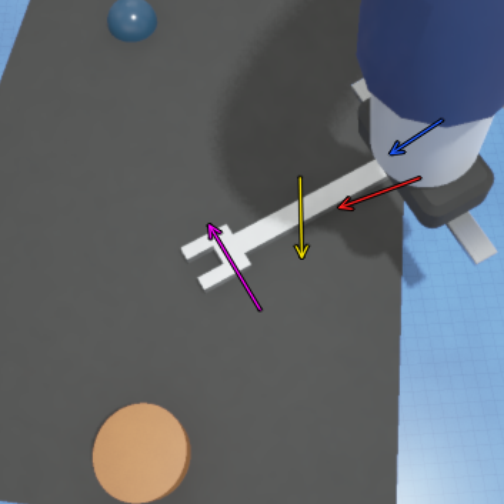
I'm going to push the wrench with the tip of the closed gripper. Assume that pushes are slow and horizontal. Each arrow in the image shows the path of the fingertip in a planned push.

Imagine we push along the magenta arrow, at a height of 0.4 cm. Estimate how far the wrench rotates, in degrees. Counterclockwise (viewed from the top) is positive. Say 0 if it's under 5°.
-24
